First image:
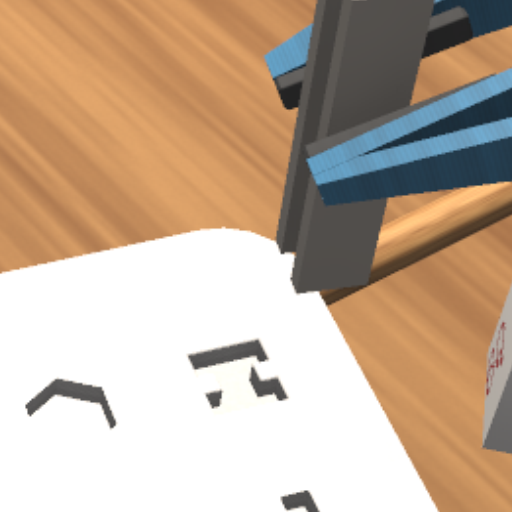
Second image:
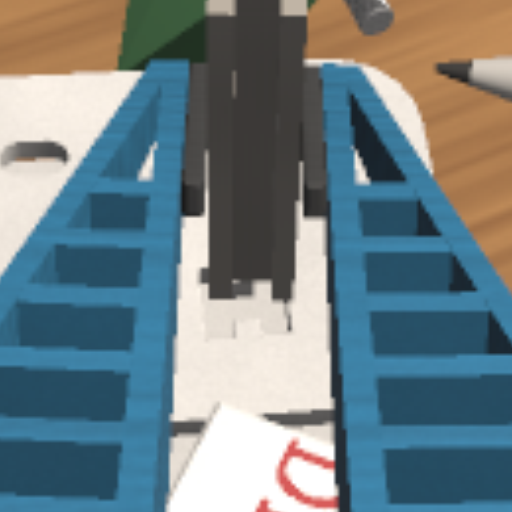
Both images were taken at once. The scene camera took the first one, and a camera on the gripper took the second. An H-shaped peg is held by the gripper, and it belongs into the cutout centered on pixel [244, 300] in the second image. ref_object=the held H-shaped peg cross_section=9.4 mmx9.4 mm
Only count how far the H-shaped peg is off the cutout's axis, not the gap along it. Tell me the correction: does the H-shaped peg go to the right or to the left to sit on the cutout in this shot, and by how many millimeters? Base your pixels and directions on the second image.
To the left, 0.9 millimeters

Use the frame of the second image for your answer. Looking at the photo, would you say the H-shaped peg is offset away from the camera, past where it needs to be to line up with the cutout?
No

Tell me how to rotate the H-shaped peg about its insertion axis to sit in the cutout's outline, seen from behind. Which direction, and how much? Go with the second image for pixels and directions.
Counterclockwise, 6 degrees

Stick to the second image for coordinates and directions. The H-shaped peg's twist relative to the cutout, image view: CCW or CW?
CW
